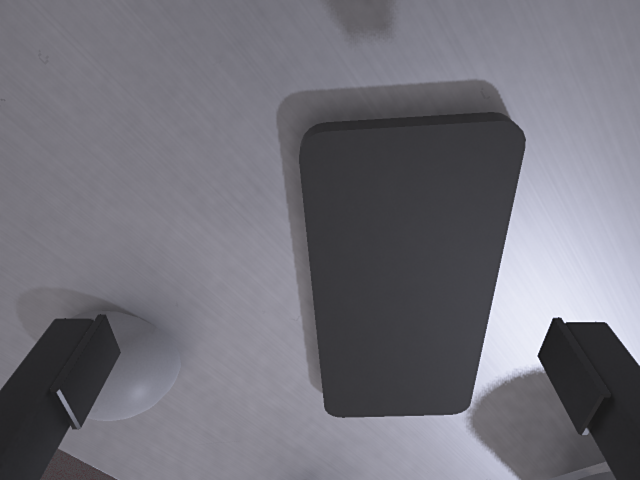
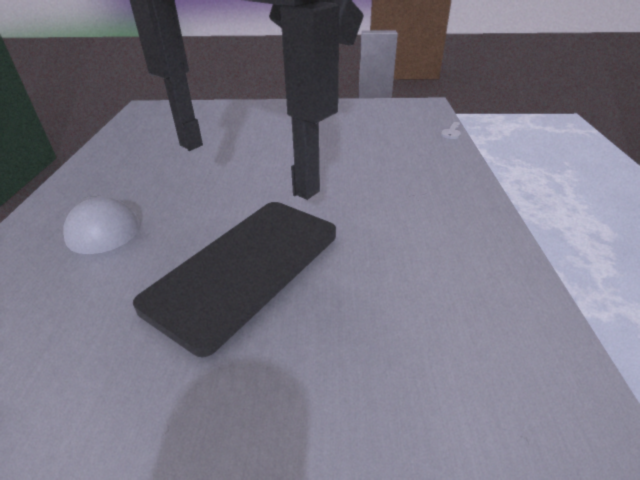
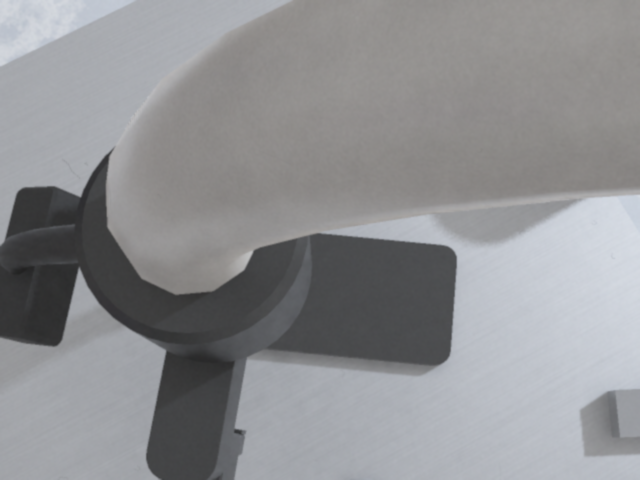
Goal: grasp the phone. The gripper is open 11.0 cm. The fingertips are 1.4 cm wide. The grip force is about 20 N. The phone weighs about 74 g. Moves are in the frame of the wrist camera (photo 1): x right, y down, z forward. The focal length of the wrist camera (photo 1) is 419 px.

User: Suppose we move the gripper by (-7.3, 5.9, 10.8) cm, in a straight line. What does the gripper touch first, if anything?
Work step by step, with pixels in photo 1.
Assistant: Path of the gripper's tip: (327, 334) to (181, 402)
Height above the table: 5.9 cm to 0.3 cm
After 8.0 cm, a finger hits the dome at (87, 392).
Answer: The dome
